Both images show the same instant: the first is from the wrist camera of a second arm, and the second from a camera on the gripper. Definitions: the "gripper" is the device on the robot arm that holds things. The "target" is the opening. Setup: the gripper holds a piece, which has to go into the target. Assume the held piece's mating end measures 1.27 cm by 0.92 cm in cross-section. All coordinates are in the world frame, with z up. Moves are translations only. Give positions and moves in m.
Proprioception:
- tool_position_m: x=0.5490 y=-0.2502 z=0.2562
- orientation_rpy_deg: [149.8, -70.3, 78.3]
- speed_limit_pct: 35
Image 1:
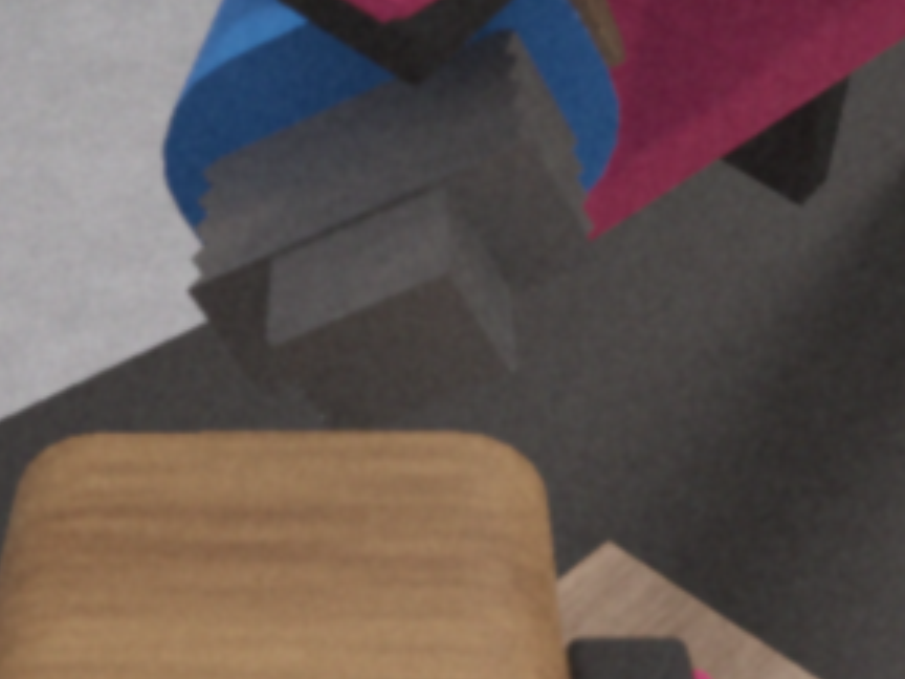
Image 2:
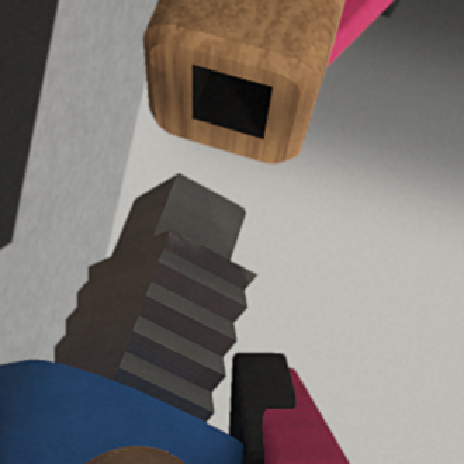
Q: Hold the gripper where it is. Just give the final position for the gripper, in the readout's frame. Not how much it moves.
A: x=0.5490 y=-0.2502 z=0.2562
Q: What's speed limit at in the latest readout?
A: 35%
